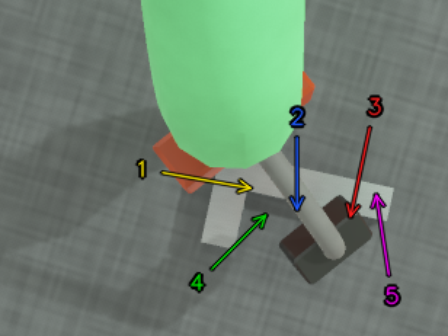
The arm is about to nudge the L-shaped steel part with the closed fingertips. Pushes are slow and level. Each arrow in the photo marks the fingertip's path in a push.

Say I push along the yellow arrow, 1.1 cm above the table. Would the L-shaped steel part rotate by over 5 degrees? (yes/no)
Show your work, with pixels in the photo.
The push goes from (162, 172) to (250, 188).
In the photo, it goes mostly right.
The center of mass is at (283, 194).
The push's line passes through the center of mass.
Pushing right, through the center of mass, slides it with almost no turn.
Answer: no
